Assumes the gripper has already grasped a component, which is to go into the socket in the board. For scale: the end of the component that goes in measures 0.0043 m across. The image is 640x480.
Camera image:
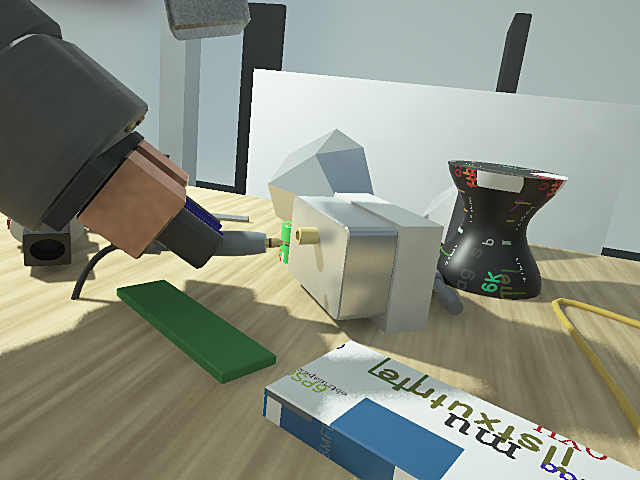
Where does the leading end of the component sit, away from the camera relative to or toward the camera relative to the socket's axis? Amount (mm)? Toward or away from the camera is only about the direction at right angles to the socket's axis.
Toward, 1 mm
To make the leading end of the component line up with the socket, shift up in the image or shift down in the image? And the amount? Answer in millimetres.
Up, 3 mm
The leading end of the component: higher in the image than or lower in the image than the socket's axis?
Lower
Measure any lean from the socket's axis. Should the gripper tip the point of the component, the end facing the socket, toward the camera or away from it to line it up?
Away from it
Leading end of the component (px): (283, 242)
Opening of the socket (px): (297, 236)
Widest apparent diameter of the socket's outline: 11 px
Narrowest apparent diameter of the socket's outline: 4 px
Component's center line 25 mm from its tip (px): (227, 243)
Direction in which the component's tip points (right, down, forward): [1.00, -0.01, -0.01]
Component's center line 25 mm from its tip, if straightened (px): (227, 243)
